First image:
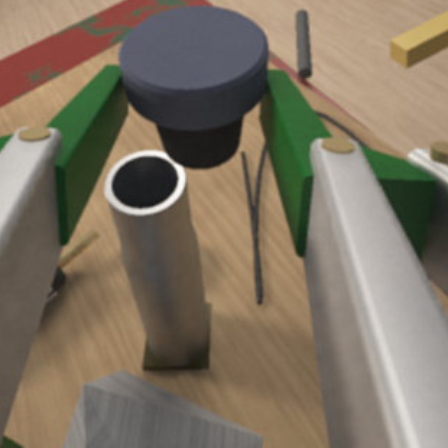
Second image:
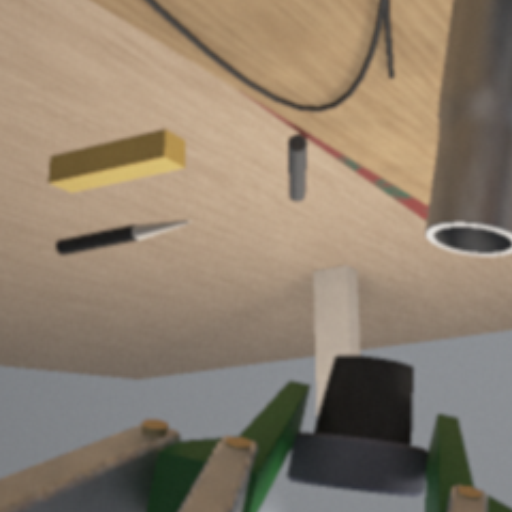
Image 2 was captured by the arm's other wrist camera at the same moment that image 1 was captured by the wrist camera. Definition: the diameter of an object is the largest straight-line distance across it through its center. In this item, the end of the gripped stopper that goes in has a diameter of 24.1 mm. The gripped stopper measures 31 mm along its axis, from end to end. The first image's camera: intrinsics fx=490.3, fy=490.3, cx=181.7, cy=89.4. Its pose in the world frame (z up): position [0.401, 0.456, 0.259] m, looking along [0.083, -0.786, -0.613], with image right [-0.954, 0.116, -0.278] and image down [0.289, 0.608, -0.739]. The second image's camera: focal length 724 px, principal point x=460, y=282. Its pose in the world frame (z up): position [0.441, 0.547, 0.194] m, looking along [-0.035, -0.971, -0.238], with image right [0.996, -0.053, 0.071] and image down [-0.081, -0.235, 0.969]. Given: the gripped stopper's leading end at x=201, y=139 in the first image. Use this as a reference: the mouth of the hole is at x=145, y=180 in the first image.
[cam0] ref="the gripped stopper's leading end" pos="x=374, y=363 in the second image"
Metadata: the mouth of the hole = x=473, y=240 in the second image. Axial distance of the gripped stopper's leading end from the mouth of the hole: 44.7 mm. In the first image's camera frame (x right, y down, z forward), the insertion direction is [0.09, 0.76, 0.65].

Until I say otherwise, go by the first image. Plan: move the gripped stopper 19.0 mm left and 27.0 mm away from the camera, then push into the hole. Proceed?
Yes. It's already straight, so go ahead.
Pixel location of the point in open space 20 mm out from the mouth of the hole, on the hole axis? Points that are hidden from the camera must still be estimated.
x=136, y=143
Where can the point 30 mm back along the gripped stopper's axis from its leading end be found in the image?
x=192, y=47
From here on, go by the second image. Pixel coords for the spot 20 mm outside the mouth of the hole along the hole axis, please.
x=465, y=303
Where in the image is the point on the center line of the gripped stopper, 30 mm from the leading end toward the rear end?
x=356, y=483
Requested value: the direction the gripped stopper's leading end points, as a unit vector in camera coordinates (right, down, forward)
[0.12, -0.96, 0.26]
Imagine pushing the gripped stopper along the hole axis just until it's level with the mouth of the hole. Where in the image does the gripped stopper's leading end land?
x=398, y=201
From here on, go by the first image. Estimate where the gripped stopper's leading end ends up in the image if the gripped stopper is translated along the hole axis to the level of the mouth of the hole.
x=210, y=235
